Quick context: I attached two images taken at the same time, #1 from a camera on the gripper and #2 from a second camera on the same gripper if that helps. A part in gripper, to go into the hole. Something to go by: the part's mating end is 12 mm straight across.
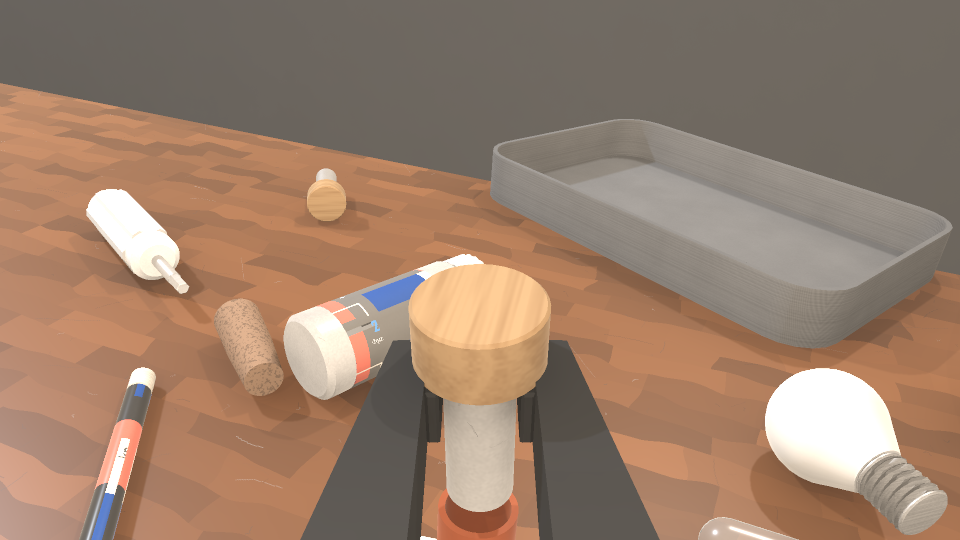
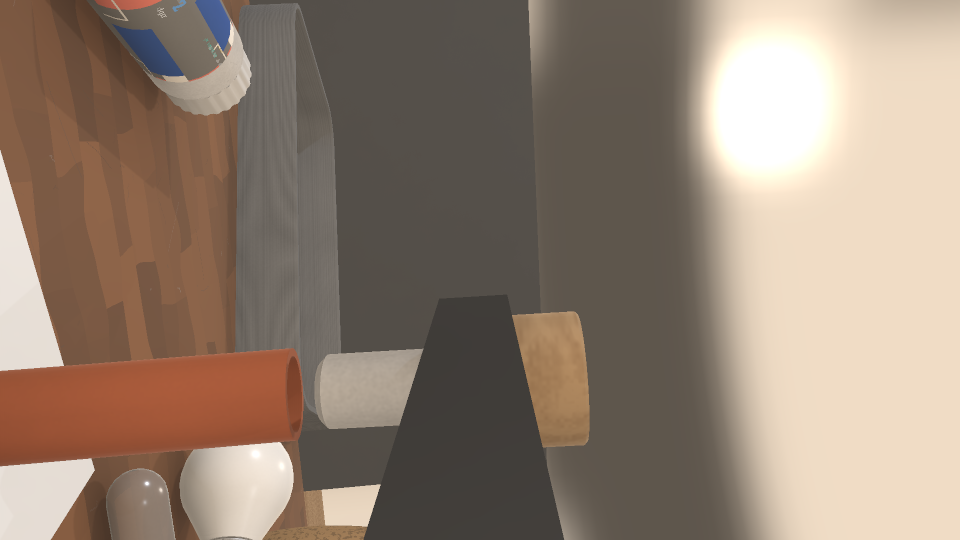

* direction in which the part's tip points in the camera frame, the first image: [0.00, 0.83, 0.55]
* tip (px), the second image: (322, 391)
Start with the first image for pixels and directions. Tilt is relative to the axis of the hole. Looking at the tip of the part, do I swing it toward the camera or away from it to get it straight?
Toward
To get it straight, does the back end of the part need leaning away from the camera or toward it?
Away from the camera
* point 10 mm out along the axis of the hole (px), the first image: (481, 465)
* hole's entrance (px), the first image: (478, 506)
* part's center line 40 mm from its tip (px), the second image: (570, 377)
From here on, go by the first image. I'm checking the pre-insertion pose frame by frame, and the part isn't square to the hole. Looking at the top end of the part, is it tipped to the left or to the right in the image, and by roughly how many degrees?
To the left, about 3°
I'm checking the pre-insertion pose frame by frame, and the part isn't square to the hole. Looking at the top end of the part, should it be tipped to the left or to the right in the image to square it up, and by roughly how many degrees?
To the right, about 3°
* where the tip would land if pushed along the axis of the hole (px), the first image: (478, 506)
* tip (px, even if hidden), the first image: (479, 488)
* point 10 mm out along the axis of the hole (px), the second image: (357, 388)
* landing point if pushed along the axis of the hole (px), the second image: (294, 394)
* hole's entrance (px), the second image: (294, 393)
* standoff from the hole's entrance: 4 mm
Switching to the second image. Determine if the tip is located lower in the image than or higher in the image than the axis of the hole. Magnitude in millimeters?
0 mm
